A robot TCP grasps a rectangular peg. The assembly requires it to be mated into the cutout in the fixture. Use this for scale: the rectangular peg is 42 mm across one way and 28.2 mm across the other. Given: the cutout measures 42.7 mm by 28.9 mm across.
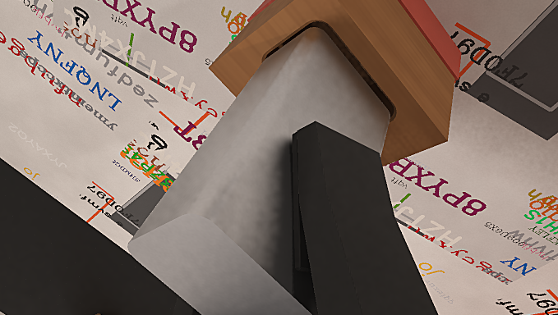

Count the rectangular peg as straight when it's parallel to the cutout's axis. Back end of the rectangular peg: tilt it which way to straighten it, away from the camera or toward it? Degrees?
Away from the camera, 2°
